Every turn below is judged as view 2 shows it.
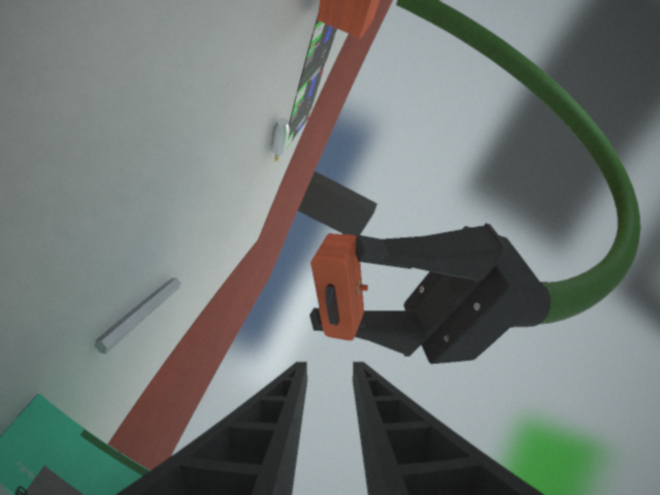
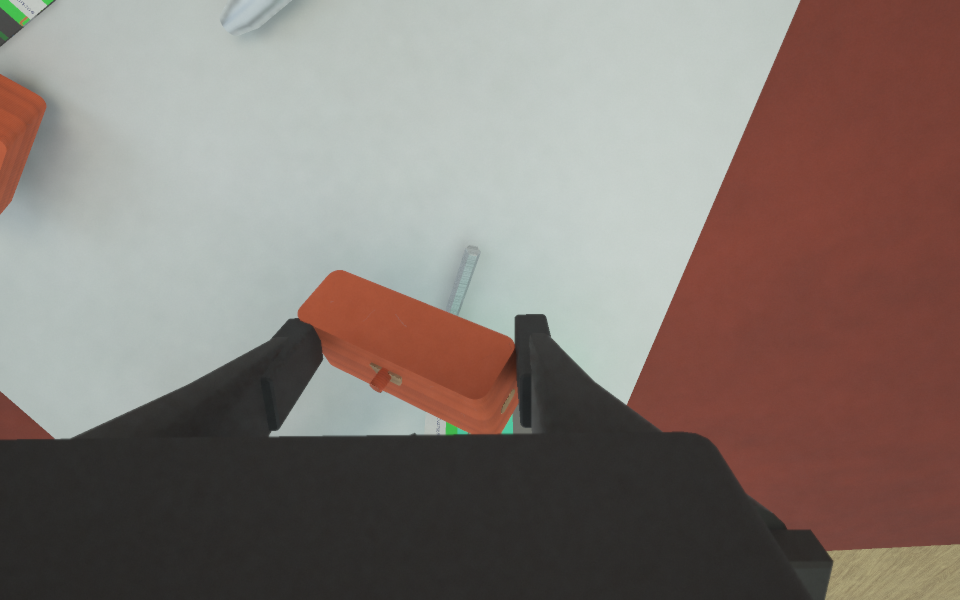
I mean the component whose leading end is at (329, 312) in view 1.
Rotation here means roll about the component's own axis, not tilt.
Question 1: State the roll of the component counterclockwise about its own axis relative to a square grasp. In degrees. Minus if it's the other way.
-30
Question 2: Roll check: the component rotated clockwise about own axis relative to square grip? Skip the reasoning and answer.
Yes
